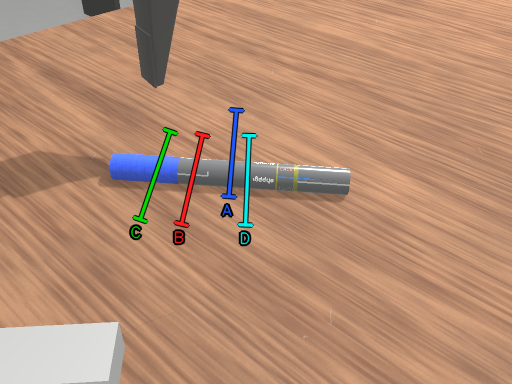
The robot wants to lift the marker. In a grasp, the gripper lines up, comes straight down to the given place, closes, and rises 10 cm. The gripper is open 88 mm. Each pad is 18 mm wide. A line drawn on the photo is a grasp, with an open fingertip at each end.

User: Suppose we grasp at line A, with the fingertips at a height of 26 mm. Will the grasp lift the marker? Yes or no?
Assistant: No
